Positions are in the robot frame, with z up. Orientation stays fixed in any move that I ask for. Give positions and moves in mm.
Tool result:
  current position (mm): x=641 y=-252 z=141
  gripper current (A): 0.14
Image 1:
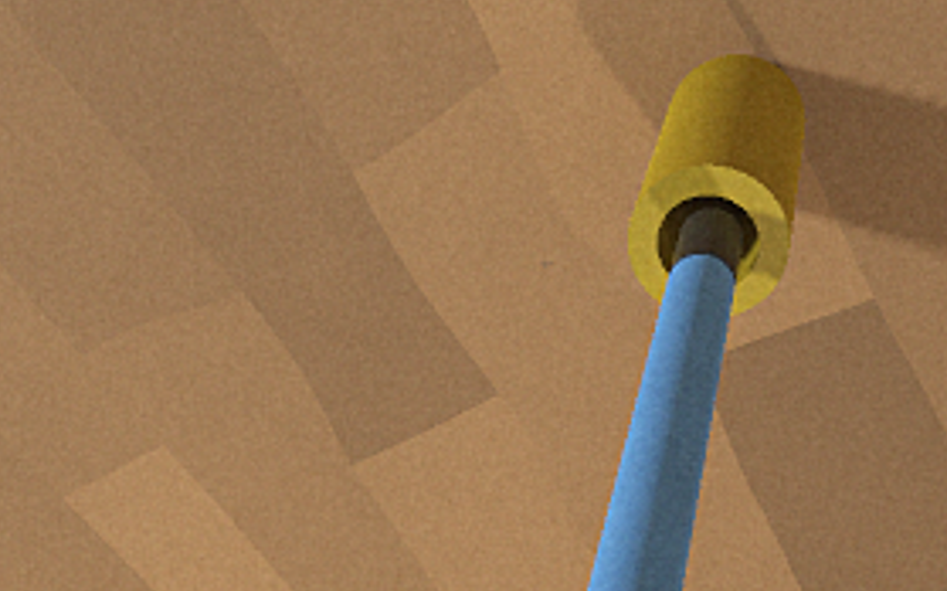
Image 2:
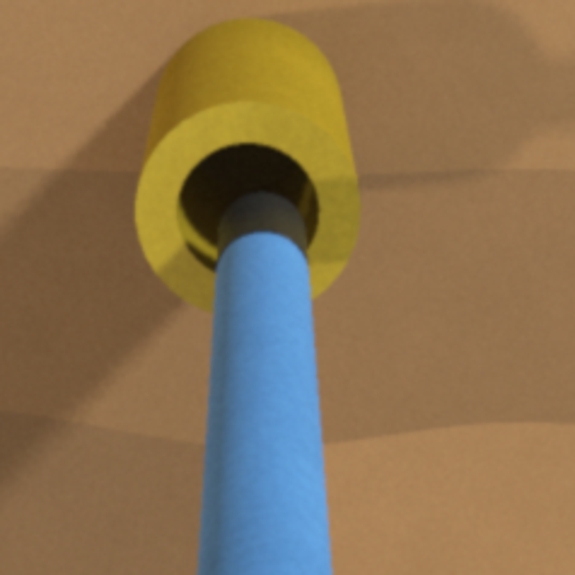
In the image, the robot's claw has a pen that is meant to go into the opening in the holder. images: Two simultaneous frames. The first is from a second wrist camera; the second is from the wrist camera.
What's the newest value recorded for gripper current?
0.14 A
